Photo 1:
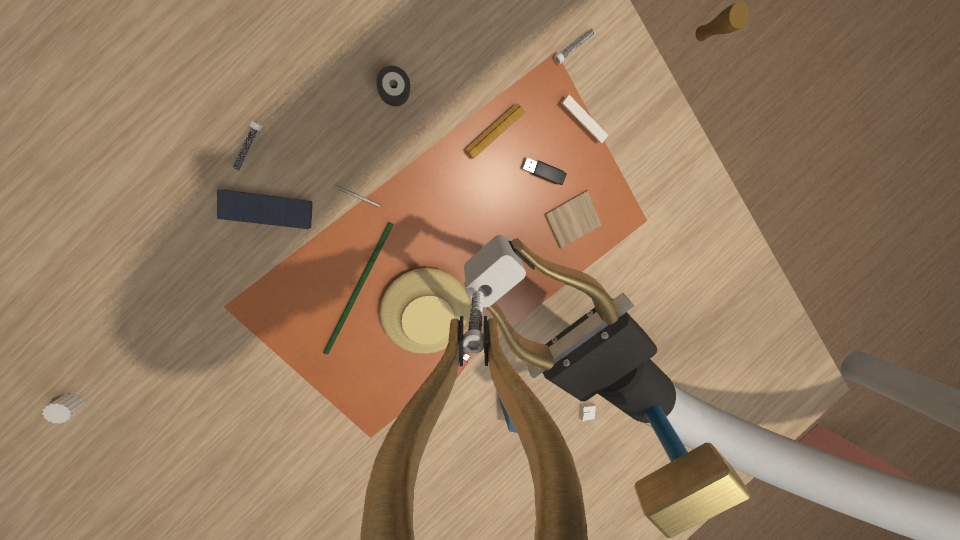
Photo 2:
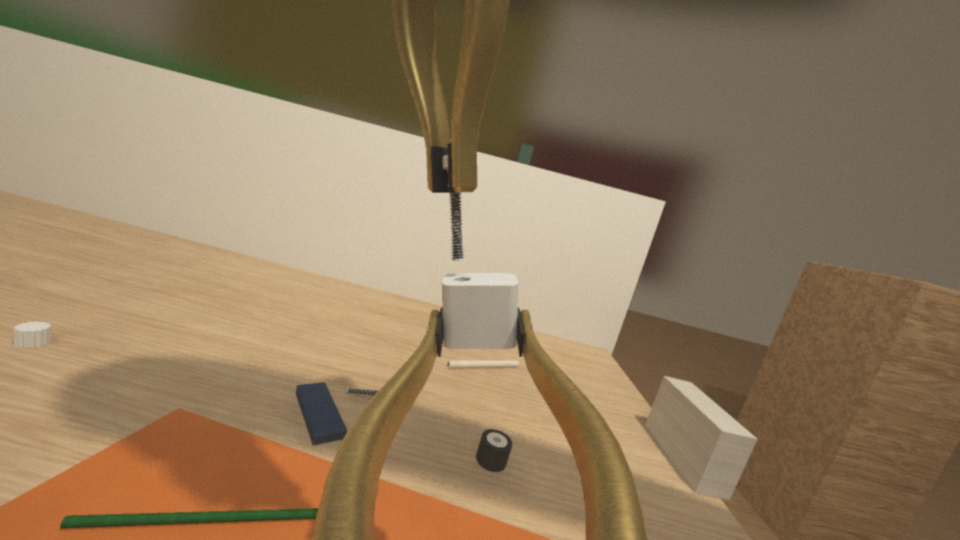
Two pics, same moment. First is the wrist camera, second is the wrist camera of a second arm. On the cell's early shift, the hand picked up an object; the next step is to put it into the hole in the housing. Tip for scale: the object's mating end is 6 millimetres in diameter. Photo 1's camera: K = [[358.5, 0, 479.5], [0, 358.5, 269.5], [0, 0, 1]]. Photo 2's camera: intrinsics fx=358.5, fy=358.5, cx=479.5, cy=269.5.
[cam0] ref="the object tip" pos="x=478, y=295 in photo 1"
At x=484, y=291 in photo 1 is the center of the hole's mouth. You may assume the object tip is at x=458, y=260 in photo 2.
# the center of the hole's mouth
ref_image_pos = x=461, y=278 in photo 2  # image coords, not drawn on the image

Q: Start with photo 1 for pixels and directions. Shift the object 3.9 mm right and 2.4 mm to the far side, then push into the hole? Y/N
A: No. Tilt the object's back end 6° right and 5° to the far side, pivoting on its tip. Then make that move, and push it straight in.
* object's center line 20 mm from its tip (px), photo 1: x=476, y=315
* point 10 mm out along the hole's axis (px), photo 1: x=486, y=301
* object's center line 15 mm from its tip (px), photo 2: x=456, y=225
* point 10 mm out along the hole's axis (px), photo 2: x=461, y=256
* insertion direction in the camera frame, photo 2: [0.00, 0.97, 0.26]
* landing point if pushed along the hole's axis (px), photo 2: x=458, y=275
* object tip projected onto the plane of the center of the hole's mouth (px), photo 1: x=477, y=288
